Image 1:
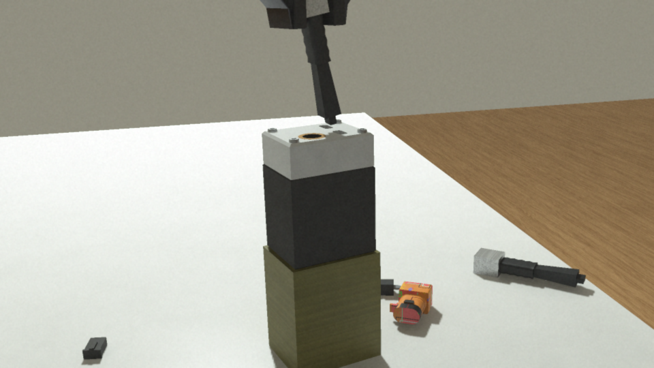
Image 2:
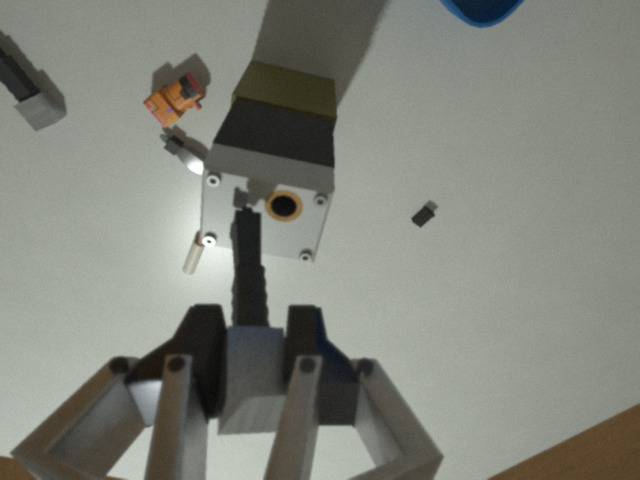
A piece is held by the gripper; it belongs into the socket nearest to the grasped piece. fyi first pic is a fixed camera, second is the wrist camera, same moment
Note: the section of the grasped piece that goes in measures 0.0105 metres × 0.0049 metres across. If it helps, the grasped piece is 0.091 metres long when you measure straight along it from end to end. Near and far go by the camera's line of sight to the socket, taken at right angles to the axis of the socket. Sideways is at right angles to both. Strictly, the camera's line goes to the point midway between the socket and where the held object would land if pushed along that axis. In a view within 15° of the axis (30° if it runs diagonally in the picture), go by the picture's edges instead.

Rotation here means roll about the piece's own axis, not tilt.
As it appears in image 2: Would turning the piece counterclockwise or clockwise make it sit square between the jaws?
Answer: counterclockwise
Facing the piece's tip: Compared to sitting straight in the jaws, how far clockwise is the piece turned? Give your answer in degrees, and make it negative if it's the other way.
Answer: -16
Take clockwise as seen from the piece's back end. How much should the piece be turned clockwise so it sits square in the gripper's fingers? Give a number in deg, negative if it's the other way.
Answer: -16
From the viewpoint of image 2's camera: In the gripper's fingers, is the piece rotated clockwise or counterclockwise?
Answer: clockwise
